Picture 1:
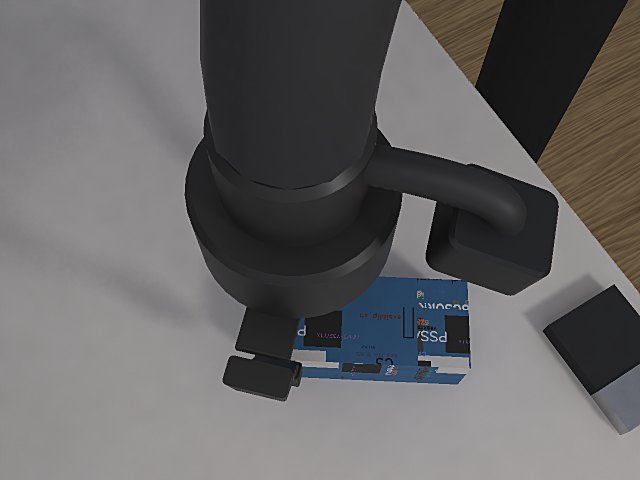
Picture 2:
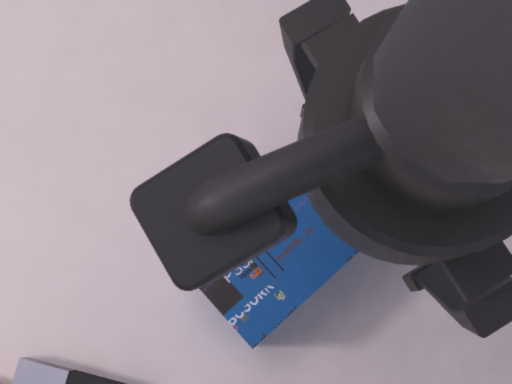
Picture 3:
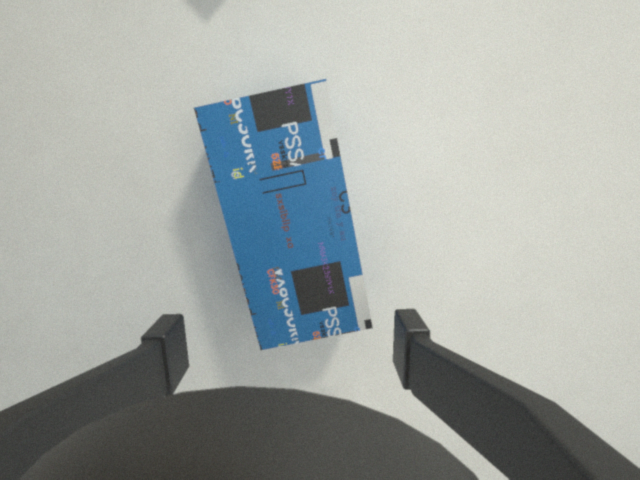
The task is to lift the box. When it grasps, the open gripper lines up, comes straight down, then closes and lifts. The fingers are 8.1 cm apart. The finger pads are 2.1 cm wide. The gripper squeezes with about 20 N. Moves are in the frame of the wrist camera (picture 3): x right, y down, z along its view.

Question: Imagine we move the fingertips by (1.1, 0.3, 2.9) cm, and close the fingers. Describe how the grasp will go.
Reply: It's held firmly, and lifts cleanly.
